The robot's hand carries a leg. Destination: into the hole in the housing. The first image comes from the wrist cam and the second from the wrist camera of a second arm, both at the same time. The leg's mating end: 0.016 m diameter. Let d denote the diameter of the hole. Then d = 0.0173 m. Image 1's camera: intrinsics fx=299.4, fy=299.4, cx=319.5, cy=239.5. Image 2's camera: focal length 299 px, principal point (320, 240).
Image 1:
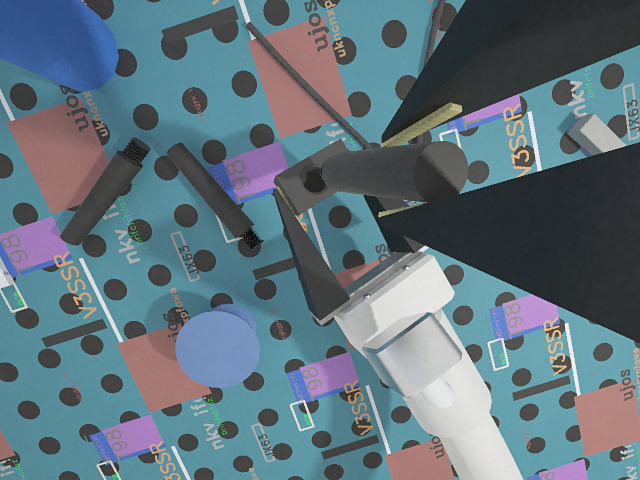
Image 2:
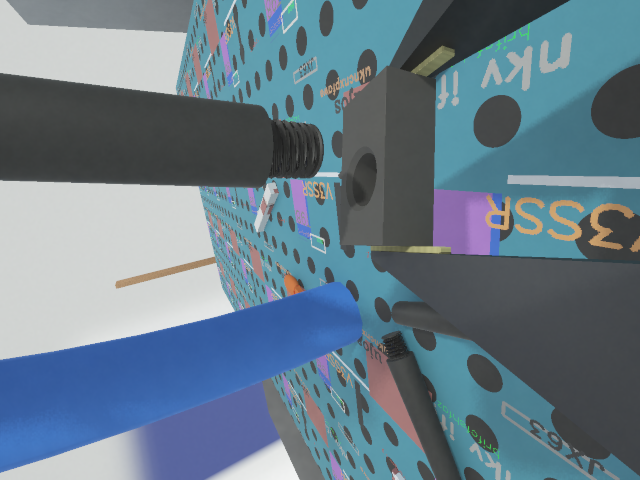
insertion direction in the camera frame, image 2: [0.93, 0.03, 0.36]
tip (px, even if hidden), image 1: (332, 172)
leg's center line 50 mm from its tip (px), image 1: (362, 172)
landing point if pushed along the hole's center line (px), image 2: (365, 160)
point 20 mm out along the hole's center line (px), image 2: (301, 172)
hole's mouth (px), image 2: (359, 179)
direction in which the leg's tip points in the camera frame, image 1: [-0.22, -0.22, 0.95]

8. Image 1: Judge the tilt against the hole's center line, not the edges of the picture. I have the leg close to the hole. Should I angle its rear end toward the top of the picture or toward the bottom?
Top

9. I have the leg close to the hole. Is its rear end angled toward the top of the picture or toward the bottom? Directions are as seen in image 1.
Bottom
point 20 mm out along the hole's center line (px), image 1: (323, 171)
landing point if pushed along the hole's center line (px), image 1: (325, 179)
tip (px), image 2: (310, 152)
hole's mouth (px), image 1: (315, 179)

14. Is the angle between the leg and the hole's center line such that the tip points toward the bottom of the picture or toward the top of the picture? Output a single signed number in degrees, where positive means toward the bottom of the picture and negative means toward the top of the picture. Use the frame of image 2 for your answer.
-4

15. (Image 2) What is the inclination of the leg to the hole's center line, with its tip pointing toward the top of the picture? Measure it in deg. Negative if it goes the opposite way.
4
